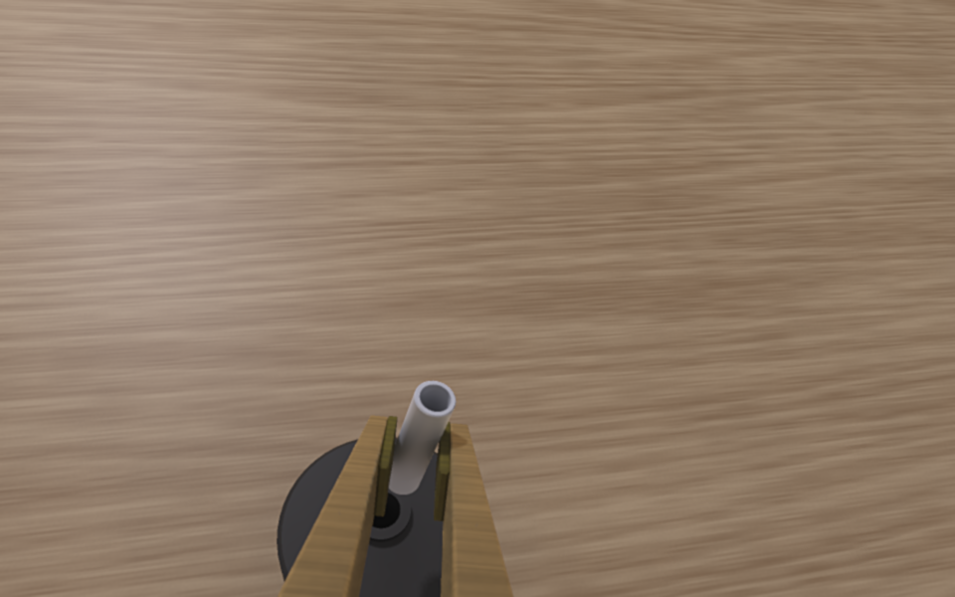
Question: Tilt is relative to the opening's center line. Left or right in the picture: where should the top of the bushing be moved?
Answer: Left
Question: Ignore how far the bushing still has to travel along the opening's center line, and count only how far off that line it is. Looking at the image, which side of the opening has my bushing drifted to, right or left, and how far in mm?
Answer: Right, 4 mm
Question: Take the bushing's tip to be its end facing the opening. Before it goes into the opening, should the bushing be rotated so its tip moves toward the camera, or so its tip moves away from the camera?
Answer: It should be rotated so its tip moves away from the camera.
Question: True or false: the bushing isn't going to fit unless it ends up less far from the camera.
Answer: True
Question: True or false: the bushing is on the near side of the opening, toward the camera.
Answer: False
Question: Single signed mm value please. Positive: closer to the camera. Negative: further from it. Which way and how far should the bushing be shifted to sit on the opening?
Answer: 1
